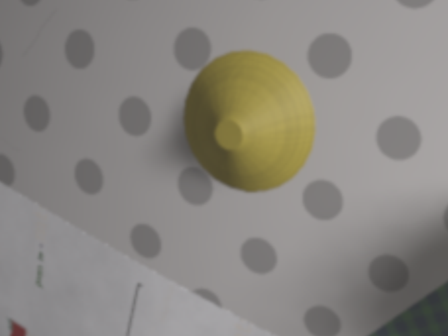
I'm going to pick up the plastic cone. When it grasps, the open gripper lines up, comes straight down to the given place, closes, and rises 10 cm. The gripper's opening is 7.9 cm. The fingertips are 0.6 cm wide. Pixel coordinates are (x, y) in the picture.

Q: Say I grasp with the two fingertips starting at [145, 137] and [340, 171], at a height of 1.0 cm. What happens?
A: It slips out of the fingers as they lift.
